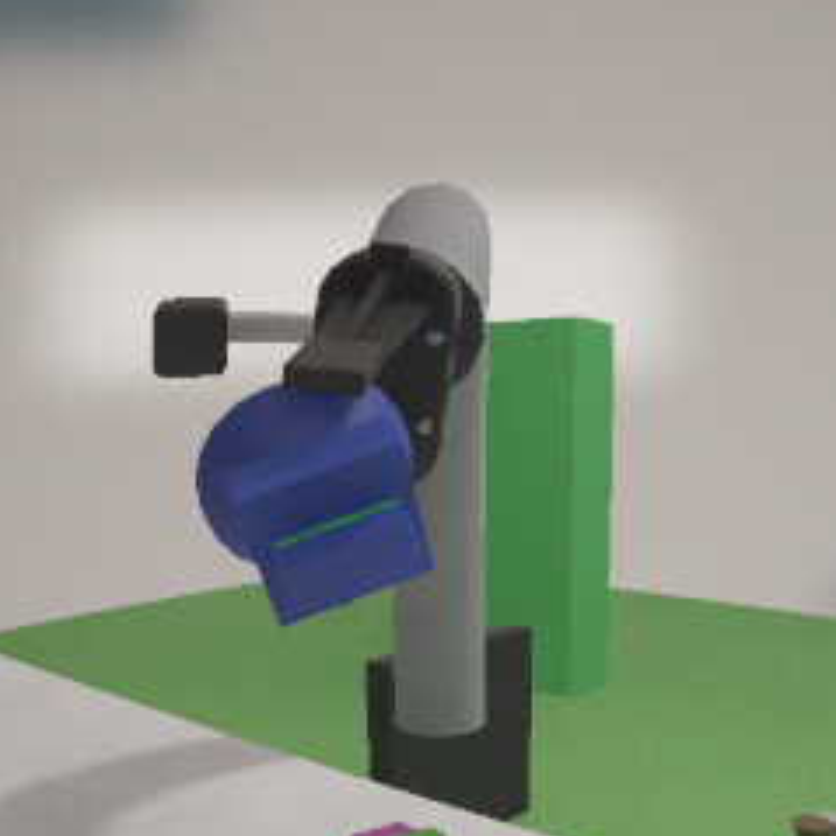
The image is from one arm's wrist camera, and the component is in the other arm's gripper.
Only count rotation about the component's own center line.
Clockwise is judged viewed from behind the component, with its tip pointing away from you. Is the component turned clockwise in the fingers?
Yes
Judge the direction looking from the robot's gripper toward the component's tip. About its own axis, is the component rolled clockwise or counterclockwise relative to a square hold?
Clockwise
